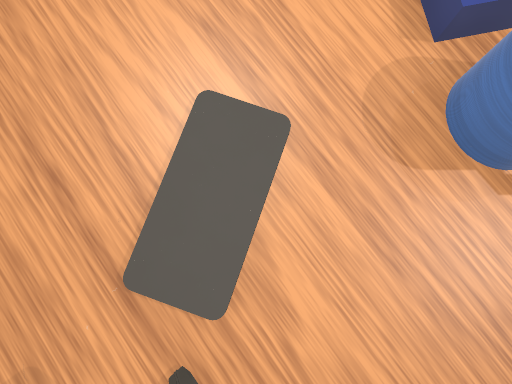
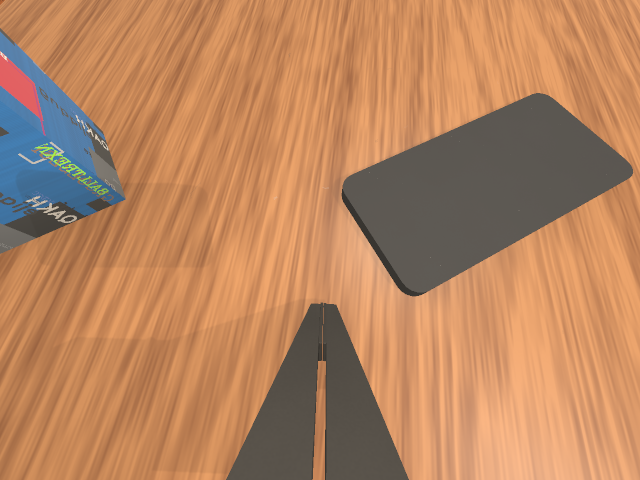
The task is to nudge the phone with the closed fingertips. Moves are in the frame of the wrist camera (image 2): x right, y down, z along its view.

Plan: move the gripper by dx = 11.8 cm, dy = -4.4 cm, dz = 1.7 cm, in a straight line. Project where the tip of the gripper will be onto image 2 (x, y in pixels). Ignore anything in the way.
[548, 218]

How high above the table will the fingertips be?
0.5 cm

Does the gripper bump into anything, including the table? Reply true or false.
true

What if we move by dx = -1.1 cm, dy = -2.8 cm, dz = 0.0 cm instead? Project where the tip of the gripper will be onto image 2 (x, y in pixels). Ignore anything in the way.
[298, 248]
